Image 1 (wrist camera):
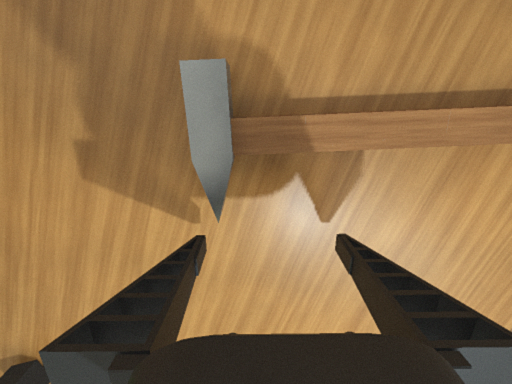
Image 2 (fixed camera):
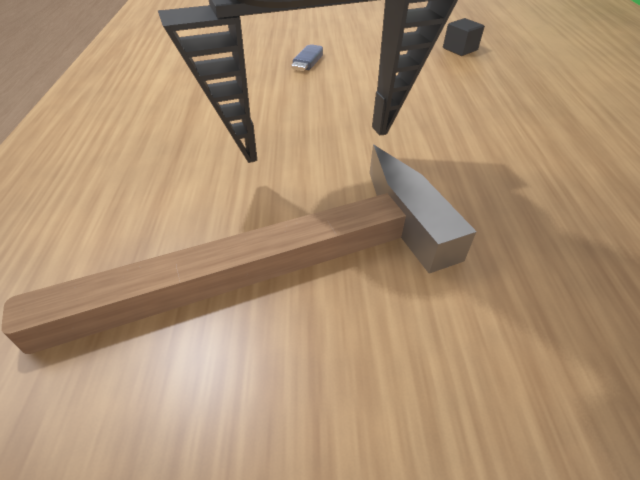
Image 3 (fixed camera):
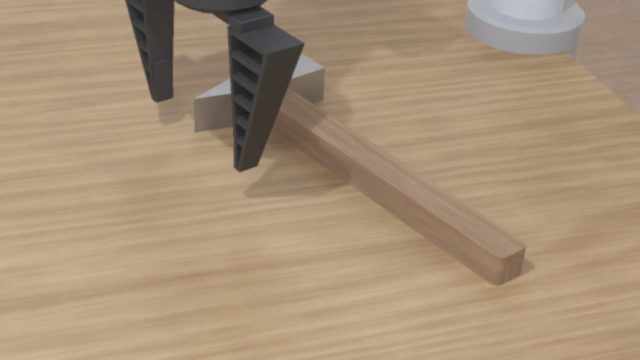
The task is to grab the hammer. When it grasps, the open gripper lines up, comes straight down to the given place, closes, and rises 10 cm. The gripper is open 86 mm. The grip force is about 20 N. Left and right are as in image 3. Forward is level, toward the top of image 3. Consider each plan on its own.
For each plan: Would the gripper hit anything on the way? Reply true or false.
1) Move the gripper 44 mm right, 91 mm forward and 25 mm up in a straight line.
false
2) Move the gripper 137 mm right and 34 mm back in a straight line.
true
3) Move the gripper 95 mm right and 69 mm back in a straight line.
false
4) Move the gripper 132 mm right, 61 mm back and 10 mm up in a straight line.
false
